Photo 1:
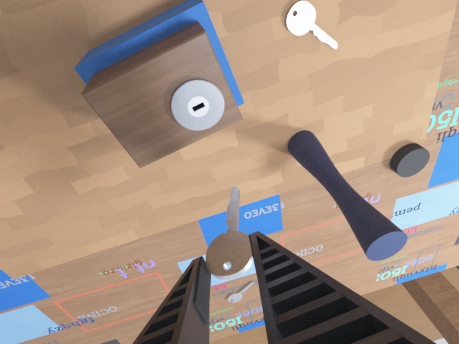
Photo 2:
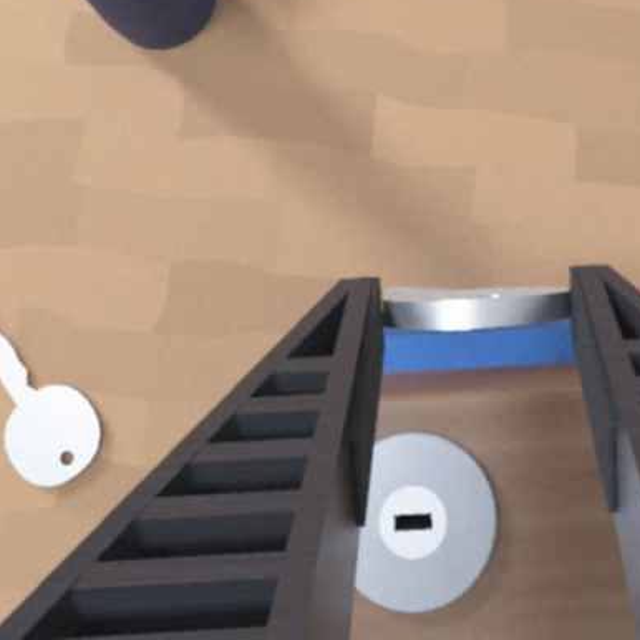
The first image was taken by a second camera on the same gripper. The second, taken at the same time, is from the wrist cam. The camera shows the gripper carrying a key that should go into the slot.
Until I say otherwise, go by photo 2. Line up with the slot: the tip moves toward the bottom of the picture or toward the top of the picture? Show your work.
Tip at (399, 294), slot at (413, 522)
Gap along the axis ≈ 29.4 mm
Pushed straight in, it lands at (409, 285)
Its miss has a component of 237.1 px toward the top of the picture
Scale that way ≈ 5.5 px/mm
Offset = 237.1 / 5.5 = 43.1 mm
=> Down

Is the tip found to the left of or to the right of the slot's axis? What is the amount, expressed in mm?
Left, 1.2 mm

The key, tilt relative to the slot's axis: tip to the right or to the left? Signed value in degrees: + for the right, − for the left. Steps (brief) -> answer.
Tip at (399, 294)
50 mm back along its center line: (489, 309)
If it were straight, that would be at (371, 319)
The difference has a component of 117.3 px to the right
At about 8.11 px/mm, that's 117.3 / 8.11 = 14.5 mm
Its rear end leans asin(14.5 / 50) = 17° that way, so its tip points to the left
=> -17

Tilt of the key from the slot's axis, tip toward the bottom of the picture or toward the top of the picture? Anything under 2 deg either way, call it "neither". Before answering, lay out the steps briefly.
Tip at (399, 294)
50 mm back along its center line: (489, 309)
If it were straight, that would be at (371, 319)
The difference has a component of 8.9 px toward the top of the picture
At about 8.43 px/mm, that's 8.9 / 8.43 = 1.1 mm
Its rear end leans asin(1.1 / 50) = 1° that way, so its tip points toward the bottom of the picture
=> neither

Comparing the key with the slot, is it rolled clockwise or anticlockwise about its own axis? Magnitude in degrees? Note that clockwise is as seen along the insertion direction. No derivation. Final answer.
0 deg
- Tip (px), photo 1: (234, 187)
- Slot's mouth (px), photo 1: (198, 106)
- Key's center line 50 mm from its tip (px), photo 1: (228, 264)
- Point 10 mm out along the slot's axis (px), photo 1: (200, 113)
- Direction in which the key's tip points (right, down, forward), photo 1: [0.07, -0.67, 0.74]
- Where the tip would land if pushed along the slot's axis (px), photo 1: (225, 161)
